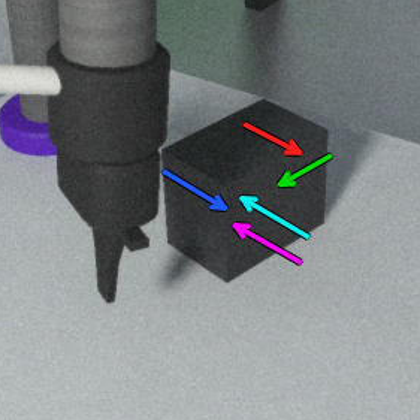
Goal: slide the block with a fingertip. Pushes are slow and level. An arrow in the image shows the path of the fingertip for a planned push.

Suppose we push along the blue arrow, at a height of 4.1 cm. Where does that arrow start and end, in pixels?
From (164, 171) to (224, 208)

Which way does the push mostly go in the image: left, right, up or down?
right

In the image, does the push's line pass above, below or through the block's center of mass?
Below it

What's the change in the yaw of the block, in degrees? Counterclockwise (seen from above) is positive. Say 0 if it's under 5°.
42
